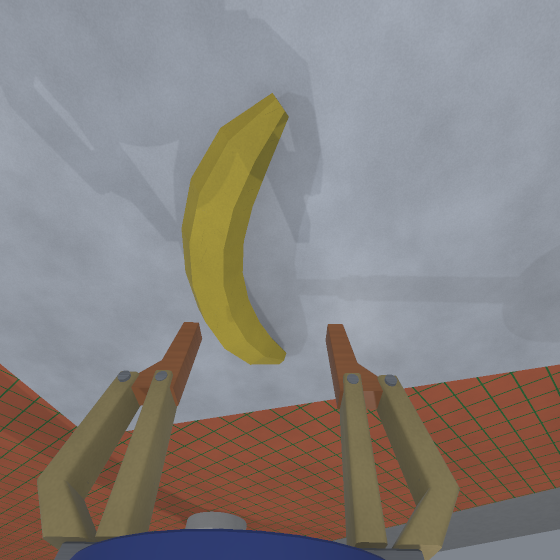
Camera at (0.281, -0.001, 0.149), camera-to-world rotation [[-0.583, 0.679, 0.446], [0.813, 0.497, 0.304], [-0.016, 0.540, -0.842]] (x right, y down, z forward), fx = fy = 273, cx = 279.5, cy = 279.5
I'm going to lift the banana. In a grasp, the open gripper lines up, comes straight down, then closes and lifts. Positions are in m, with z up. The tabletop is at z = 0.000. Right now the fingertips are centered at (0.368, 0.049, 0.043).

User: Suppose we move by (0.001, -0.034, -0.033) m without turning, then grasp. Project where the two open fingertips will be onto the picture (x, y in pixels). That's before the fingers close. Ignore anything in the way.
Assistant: (163, 267) and (274, 268)

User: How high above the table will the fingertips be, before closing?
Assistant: 0.009 m

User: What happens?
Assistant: It's held firmly, and lifts cleanly.

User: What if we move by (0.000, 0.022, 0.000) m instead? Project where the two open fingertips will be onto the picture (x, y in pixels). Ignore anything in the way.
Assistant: (236, 348) and (356, 350)

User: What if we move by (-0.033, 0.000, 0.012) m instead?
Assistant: (227, 305) and (380, 307)

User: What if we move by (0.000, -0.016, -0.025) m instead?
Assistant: (186, 289) and (299, 290)

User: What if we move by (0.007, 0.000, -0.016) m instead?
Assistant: (202, 319) and (315, 320)
